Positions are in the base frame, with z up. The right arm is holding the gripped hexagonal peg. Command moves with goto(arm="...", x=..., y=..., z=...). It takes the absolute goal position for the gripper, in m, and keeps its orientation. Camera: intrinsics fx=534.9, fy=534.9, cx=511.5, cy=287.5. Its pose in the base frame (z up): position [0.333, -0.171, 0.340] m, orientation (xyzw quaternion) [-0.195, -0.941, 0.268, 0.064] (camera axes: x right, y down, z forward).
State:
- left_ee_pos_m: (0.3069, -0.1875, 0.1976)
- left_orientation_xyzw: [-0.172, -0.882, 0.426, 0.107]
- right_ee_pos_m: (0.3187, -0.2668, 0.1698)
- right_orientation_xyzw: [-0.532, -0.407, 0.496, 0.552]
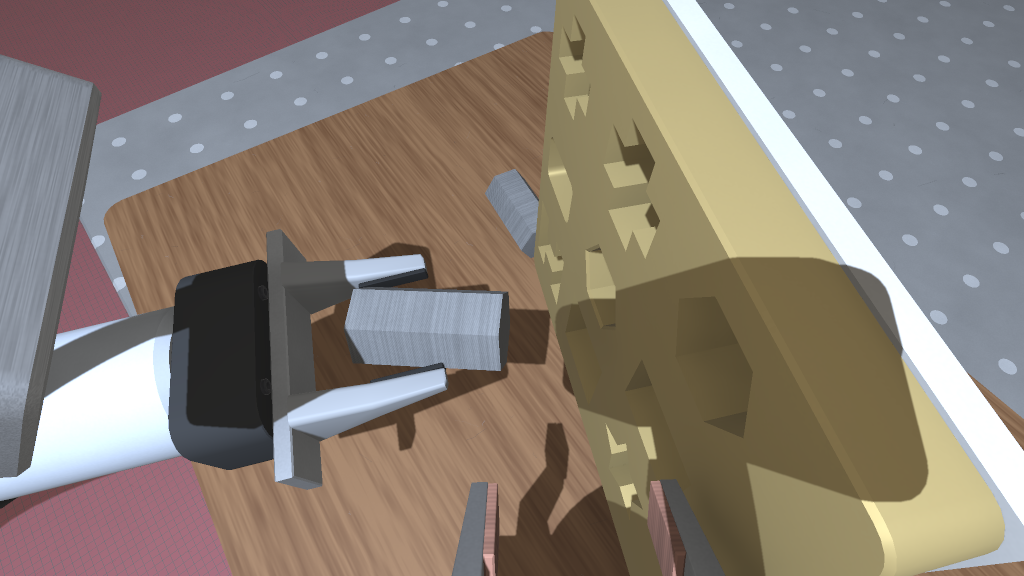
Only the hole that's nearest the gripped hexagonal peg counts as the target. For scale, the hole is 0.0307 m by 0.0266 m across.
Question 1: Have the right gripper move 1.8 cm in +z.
goto(arm="right", x=0.3187, y=-0.2668, z=0.1878)
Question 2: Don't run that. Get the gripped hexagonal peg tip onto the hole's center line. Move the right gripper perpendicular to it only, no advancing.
goto(arm="right", x=0.3185, y=-0.2679, z=0.1843)
